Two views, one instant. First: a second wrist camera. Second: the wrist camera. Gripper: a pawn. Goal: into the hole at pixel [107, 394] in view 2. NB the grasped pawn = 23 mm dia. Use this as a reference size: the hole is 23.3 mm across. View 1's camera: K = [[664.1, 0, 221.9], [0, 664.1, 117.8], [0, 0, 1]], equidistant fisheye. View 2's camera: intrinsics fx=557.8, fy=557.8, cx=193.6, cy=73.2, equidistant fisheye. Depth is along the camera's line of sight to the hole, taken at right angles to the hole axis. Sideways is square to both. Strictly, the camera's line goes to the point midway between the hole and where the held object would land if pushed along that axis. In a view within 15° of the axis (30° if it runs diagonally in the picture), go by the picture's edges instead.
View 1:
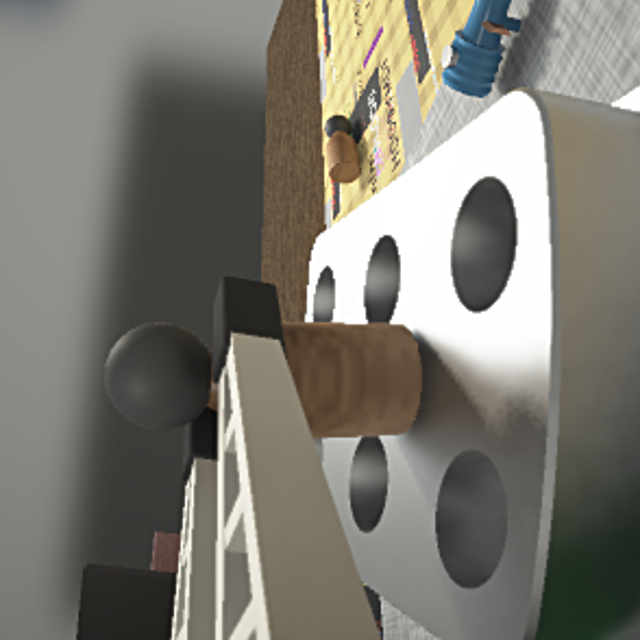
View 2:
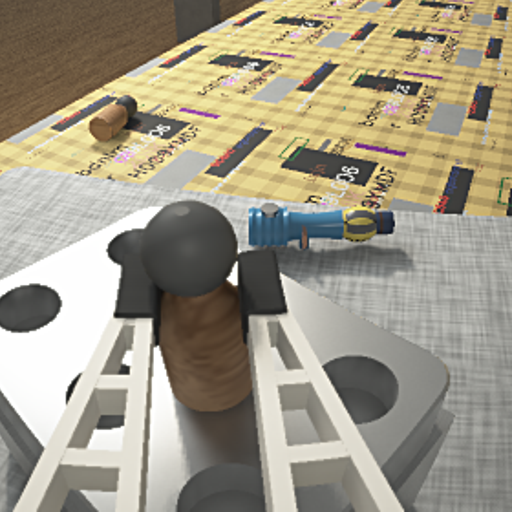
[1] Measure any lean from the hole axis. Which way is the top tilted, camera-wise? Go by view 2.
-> Toward the camera.
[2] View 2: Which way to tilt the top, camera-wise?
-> Away from the camera.
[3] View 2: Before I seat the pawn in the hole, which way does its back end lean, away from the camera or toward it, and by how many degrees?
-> Toward the camera, by 1.7 degrees.
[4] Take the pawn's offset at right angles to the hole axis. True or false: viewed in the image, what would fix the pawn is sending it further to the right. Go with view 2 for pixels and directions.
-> False
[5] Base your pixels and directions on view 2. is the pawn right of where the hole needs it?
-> yes
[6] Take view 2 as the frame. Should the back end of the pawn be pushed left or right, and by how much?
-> Right, 3.3°
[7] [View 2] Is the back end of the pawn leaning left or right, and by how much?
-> Left, 3.3°
